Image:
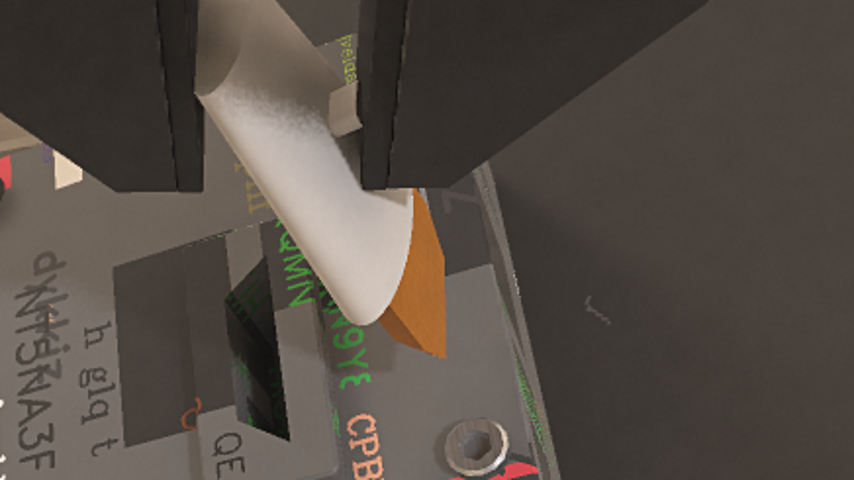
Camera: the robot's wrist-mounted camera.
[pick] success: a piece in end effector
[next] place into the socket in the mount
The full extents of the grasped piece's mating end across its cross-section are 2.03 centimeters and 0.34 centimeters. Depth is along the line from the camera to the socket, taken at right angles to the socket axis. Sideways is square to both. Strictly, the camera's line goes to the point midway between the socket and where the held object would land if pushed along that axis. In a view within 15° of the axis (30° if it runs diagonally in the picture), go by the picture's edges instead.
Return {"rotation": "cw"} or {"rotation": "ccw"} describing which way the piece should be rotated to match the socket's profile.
{"rotation": "ccw"}

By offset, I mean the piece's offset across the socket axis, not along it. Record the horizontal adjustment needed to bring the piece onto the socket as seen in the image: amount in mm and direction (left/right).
19 mm left

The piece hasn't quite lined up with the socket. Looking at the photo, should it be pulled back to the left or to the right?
It should be pulled back to the left.

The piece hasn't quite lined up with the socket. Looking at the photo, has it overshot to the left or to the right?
It has overshot to the right.

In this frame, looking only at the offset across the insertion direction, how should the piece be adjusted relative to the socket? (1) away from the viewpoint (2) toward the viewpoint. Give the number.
1

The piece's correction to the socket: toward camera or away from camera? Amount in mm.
Away from camera, 10 mm.

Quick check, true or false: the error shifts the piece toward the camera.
True

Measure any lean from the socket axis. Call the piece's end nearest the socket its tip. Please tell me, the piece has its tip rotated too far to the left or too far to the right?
Too far to the right.

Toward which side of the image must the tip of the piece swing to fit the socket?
Left

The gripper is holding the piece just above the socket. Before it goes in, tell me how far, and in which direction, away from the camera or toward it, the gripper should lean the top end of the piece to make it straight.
15 degrees, toward the camera

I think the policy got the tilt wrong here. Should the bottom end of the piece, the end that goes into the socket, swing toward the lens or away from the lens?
away
